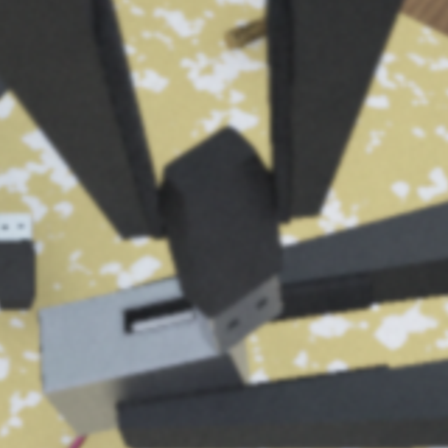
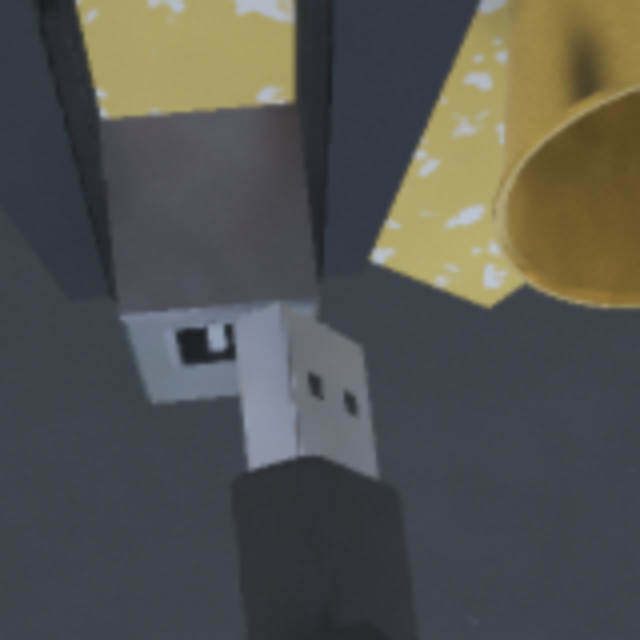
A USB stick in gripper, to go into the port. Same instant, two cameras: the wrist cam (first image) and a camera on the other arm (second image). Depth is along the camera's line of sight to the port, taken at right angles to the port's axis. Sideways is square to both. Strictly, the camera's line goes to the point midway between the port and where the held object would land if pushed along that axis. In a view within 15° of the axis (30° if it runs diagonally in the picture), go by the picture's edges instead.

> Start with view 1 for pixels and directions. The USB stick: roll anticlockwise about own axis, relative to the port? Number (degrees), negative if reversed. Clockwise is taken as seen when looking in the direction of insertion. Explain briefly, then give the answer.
Across its tip, its midline runs from (210, 348) to (273, 302)
Matched to the port, that would run from (202, 331) to (282, 319)
So it's rolled about 31° anticlockwise
Answer: 31
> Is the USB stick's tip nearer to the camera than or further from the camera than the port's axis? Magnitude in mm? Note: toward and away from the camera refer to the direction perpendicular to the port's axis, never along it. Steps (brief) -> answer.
View 1: tip at (242, 325), port at (161, 314)
View 2: tip at (299, 331), port at (206, 345)
Let g be the gap along the axis, d the offset away from view 1's camera, and s the offset to the right in view 1
s ≈ 10.1 mm
In view 1 it looks -7.2 mm out along the axis: 0.59 g + 0.8 d - 0.04 s = -7.2
In view 2 it looks -0.4 mm out along the axis: 0.97 g + 0.08 d - 0.24 s = -0.4
Solving: g = 3.0 mm, d = -10.7 mm
Answer: nearer, 10.7 mm
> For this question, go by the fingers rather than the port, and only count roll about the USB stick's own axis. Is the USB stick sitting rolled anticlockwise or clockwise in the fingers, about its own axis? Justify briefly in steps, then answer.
Across its tip, its midline runs from (210, 348) to (273, 302)
Square in the fingers, that would run from (202, 331) to (282, 319)
So it's rolled about 31° anticlockwise
Answer: anticlockwise
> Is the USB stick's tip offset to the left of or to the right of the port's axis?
right
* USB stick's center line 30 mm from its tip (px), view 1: (216, 196)
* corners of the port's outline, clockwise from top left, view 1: (122, 309), (197, 292), (200, 318), (124, 335)
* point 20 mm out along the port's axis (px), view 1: (117, 238)
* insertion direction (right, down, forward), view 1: [0.17, 0.40, 0.90]
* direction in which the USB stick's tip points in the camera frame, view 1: [0.03, 0.42, 0.91]
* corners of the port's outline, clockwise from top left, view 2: (173, 329), (233, 323), (236, 360), (181, 366)
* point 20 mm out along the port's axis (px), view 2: (232, 584)
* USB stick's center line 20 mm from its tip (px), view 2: (329, 588)
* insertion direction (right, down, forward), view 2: [-0.11, -0.99, 0.06]
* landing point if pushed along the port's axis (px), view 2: (294, 294)
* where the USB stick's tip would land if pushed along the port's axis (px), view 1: (246, 335)
